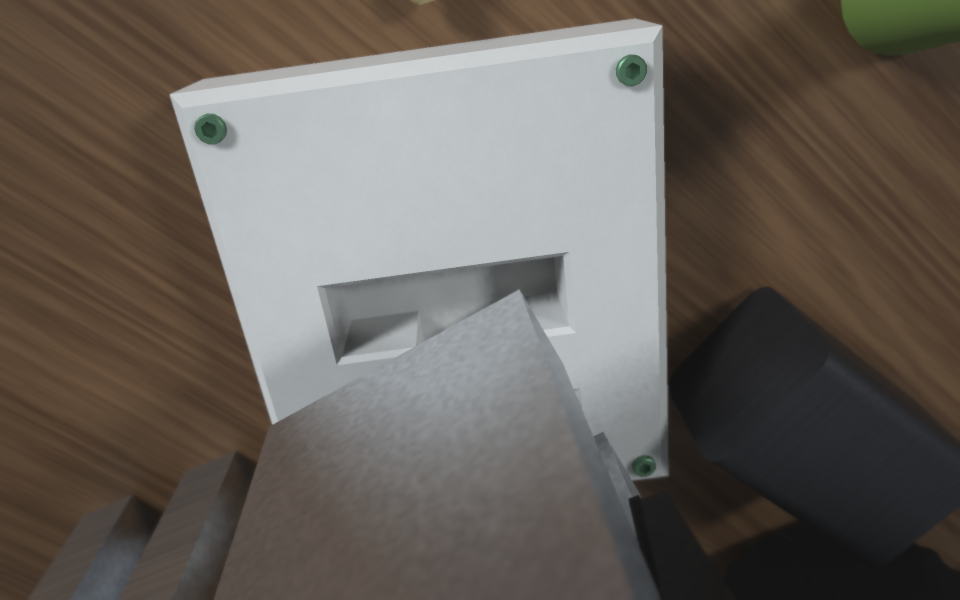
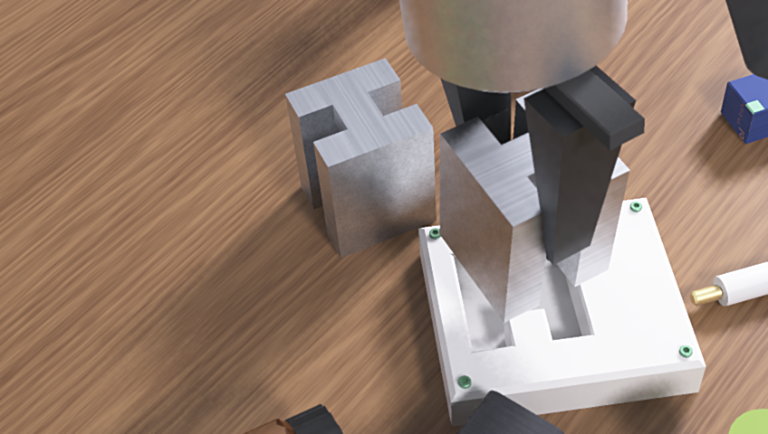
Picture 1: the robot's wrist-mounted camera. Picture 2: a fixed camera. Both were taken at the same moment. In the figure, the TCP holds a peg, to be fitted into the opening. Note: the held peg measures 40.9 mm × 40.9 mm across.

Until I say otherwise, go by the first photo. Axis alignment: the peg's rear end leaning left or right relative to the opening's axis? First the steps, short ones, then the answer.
Leading end at [463, 460]
20 mm back along its center line: [474, 558]
If it were straight, that would be at [467, 561]
The difference has a component of 7.5 px right
At about 7.98 px/mm, that's 7.5 / 7.98 = 0.9 mm
Its rear end leans asin(0.9 / 20) = 3° that way, so its leading end points left
So: right

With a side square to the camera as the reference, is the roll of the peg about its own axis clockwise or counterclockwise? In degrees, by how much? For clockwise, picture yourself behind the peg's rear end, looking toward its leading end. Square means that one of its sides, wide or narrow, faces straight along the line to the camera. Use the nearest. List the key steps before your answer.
Across its leading end, its midline runs from [349, 520] to [583, 398]
Square to the camera, that would run from [327, 477] to [596, 443]
So it's rolled about 24° counterclockwise
So: counterclockwise, 24°

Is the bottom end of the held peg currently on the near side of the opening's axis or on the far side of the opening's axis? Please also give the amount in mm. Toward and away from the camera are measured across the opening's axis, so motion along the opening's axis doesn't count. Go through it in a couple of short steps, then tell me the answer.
The first photo: leading end at [463, 460], opening at [460, 377]
The second photo: leading end at [522, 251], opening at [520, 293]
Let g be the gap along the axis, d the offset away from the first photo's camera, and s the offset to the right in the first photo
s ≈ -0.1 mm
In the first photo it looks 12.6 mm out along the axis: 0.52 g + 0.85 d = 12.6
In the second photo it looks 14.0 mm out along the axis: 0.58 g - 0.11 d - 0.81 s = 14.0
Solving: g = 24.0 mm, d = 0.1 mm
So: far side, 0.1 mm

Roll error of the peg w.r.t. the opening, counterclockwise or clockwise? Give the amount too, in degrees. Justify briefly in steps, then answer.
Across its leading end, its midline runs from [349, 520] to [583, 398]
Matched to the opening, that would run from [329, 482] to [596, 438]
So it's rolled about 22° counterclockwise
So: counterclockwise, 22°
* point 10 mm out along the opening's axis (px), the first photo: [461, 408]
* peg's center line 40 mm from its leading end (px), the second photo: [530, 178]
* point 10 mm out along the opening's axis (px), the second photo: [521, 276]
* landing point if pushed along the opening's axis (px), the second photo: [520, 293]
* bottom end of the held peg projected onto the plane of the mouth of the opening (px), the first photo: [460, 377]

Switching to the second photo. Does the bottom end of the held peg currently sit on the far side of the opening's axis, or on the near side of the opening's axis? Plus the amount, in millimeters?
far side, 0.1 mm
